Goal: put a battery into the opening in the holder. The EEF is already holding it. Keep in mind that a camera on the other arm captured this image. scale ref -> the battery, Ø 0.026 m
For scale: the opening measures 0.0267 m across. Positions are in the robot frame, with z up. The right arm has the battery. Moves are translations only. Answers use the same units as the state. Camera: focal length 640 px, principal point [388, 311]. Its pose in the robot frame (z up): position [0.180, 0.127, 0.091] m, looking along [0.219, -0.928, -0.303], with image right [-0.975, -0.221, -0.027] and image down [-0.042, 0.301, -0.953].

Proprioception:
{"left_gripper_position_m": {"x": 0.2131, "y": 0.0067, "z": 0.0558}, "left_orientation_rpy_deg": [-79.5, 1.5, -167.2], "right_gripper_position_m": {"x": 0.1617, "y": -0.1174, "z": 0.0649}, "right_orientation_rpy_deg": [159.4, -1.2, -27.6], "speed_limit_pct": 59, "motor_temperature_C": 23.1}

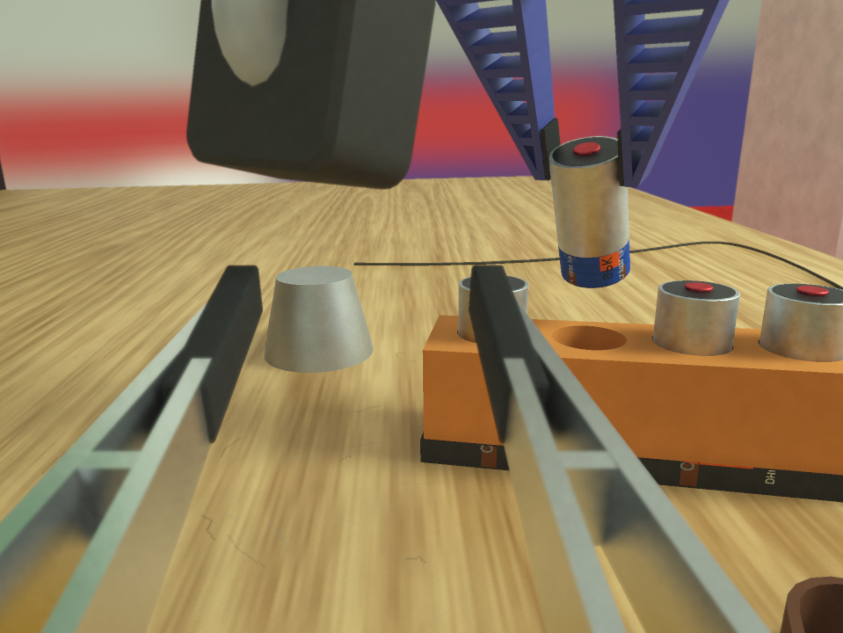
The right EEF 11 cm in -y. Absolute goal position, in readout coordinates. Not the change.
{"x": 0.1617, "y": -0.2274, "z": 0.0649}
